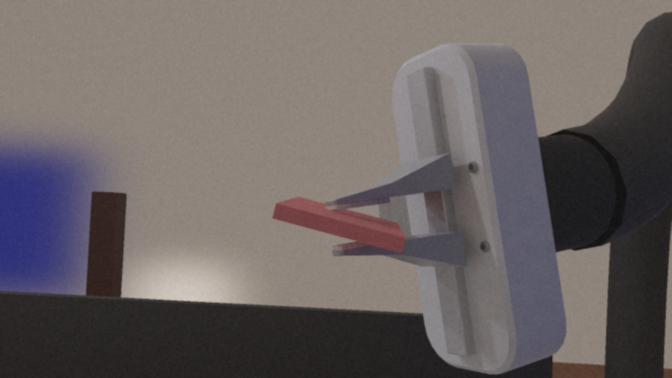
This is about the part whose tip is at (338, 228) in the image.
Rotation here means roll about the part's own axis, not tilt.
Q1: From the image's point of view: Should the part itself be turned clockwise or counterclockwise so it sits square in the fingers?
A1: Counterclockwise
